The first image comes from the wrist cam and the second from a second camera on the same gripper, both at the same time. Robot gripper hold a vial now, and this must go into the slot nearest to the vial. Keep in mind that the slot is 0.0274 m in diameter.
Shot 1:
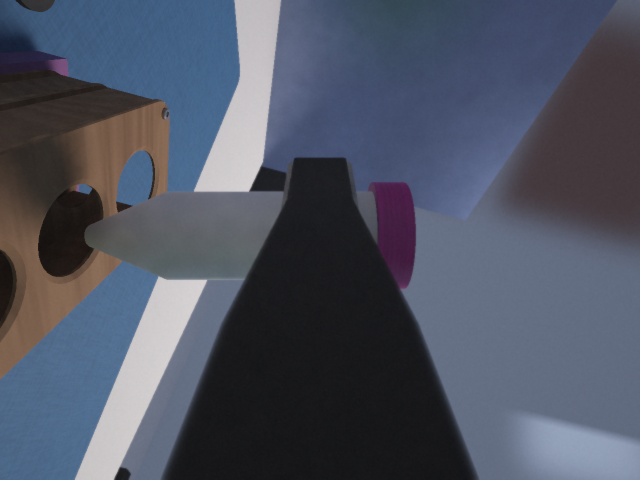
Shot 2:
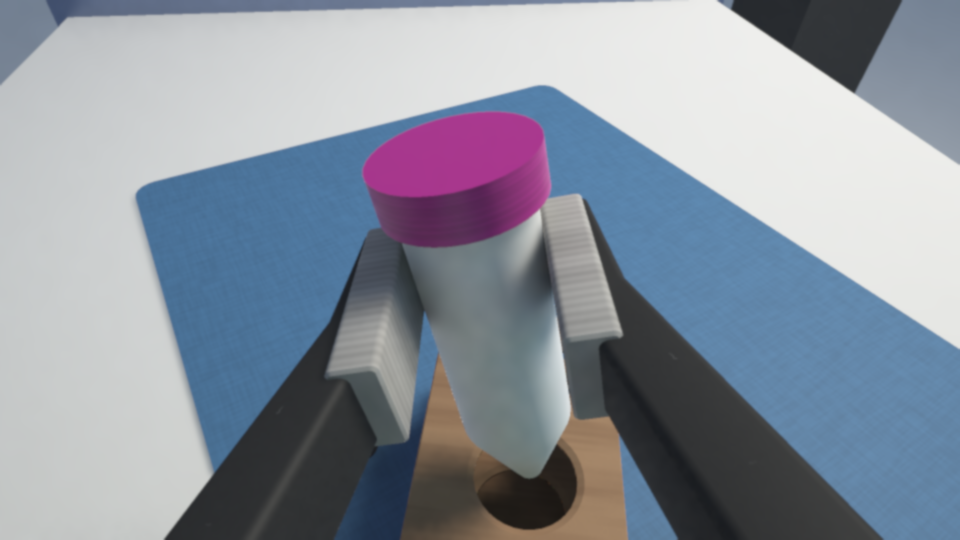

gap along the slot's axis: 3.5 mm
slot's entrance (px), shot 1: (77, 231)
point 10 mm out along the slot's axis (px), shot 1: (112, 240)
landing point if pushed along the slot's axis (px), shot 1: (79, 232)
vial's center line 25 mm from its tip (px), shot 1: (177, 235)

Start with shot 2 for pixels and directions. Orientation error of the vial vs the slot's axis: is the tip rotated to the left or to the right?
right

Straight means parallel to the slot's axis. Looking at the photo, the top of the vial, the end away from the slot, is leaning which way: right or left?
left
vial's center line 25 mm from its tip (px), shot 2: (514, 404)
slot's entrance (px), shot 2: (525, 475)
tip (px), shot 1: (91, 235)
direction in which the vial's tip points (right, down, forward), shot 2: [0.20, 0.79, 0.58]
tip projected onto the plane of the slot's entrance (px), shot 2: (528, 473)
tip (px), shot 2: (529, 467)
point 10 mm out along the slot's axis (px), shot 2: (529, 456)

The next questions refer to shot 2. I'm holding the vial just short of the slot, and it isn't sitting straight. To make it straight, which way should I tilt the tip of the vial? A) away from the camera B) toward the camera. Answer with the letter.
A

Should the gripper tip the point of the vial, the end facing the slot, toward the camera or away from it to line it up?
Away from it

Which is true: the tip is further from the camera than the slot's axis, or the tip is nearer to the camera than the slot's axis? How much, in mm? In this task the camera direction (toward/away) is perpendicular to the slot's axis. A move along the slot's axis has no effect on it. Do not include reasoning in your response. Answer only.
0.7 mm further

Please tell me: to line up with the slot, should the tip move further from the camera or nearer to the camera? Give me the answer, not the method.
nearer

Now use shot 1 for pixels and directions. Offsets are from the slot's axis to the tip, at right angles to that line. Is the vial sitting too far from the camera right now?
Yes

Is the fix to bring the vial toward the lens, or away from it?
Toward the lens, 0.9 mm.
